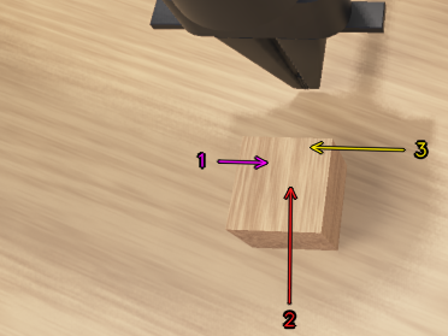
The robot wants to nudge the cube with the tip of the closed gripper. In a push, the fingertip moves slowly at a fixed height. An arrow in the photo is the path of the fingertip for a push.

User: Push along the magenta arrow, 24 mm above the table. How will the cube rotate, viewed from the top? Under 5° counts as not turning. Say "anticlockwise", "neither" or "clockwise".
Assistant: clockwise
